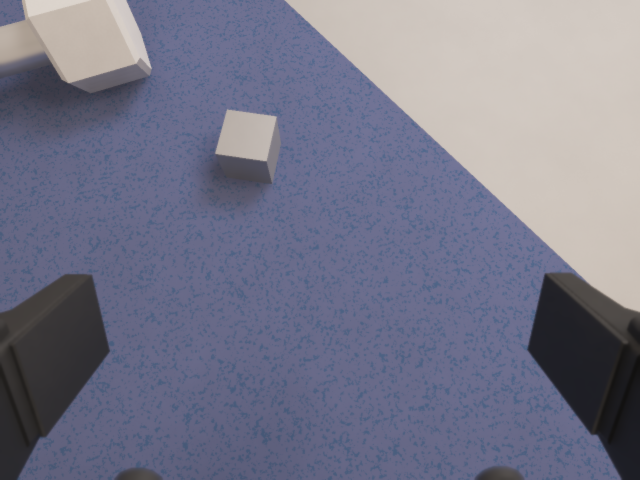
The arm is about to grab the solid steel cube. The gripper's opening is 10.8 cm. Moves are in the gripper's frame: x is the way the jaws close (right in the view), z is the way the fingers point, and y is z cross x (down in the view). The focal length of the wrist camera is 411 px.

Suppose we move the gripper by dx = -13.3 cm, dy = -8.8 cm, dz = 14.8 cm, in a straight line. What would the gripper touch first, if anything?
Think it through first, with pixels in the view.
Path of the gripper's tip: (318, 313) to (51, 3)
Height above the table: 11.7 cm to 6.0 cm
Nothing is in the way.
Answer: Nothing

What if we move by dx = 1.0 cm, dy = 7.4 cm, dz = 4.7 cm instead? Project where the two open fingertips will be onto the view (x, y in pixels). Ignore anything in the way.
(215, 403) and (471, 402)

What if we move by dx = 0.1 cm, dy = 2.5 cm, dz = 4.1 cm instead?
(173, 311) and (469, 310)

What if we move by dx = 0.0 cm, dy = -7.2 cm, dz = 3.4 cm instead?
(110, 2) and (525, 2)

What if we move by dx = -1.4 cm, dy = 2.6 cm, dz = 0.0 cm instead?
(68, 397) and (463, 395)
